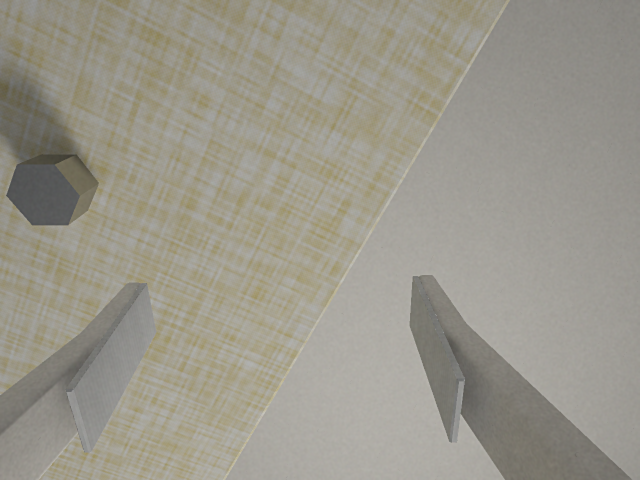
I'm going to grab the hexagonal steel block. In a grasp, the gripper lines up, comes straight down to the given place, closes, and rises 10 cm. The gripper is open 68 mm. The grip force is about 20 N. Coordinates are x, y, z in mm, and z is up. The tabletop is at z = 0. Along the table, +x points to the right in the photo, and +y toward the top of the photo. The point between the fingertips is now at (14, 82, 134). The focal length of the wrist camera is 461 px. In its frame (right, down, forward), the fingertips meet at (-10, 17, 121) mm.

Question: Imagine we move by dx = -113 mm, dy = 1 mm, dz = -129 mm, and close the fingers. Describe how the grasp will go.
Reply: It's held firmly, and lifts cleanly.

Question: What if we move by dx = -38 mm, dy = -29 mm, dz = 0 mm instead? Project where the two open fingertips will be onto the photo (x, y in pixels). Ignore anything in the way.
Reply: (33, 395) and (271, 388)

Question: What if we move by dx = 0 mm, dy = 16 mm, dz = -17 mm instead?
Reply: (163, 227) and (403, 221)

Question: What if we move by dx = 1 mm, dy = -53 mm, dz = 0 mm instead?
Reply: (179, 455) and (400, 449)

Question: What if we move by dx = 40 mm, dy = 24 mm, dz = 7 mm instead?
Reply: (304, 232) and (599, 224)

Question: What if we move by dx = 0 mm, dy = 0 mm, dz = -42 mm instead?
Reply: (191, 243) and (387, 238)

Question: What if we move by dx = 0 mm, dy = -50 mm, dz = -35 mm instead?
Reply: (201, 373) and (382, 368)

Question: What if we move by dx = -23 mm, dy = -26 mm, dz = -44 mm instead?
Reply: (136, 306) and (319, 301)

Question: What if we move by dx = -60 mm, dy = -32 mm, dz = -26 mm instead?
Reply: (12, 351) and (212, 345)
